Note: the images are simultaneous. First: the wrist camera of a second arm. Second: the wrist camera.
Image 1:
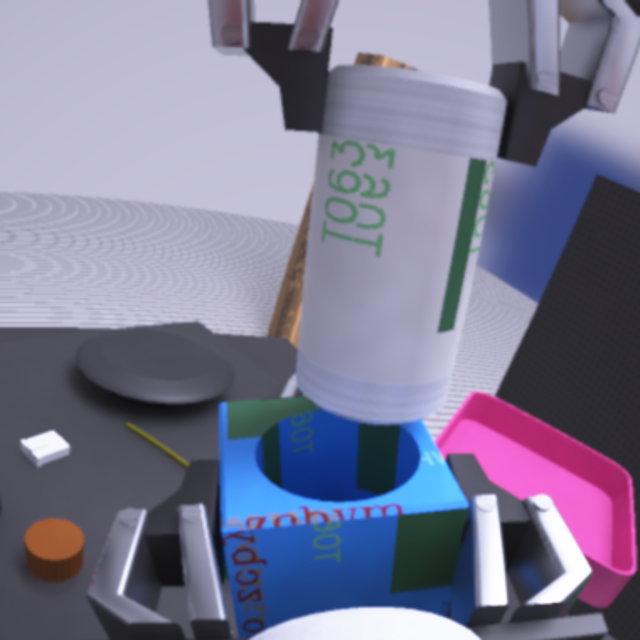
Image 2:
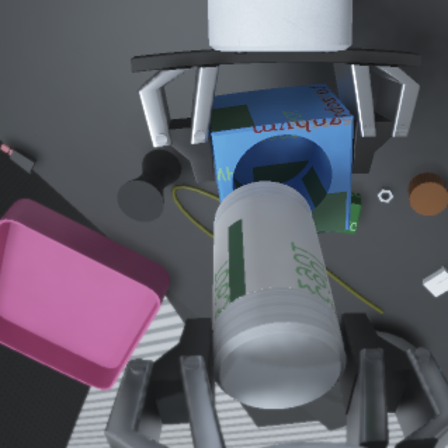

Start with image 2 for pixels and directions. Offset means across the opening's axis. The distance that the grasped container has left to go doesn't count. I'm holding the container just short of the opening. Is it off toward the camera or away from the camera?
It's off away from the camera.
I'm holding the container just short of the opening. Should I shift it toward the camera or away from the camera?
I should shift it toward the camera.
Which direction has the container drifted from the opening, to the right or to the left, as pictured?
It has drifted to the left.
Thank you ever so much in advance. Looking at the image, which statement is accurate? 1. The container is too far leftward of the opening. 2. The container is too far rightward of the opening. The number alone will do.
1
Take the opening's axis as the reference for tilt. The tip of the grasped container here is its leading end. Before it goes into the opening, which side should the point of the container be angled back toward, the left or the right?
It should be angled back toward the left.
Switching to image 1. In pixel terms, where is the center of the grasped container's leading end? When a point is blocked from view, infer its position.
x=370, y=389
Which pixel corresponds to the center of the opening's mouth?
x=337, y=450
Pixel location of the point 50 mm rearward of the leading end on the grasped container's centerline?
x=398, y=205
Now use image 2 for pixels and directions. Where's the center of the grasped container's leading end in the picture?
x=263, y=220
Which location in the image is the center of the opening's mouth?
x=282, y=180
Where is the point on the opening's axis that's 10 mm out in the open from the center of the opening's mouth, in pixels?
x=287, y=191
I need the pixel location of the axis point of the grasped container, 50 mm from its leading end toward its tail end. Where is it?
x=272, y=302
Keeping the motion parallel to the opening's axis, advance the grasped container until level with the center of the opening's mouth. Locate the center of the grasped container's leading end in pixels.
x=259, y=208
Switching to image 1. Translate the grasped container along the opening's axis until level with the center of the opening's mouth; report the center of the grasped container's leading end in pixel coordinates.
x=369, y=422
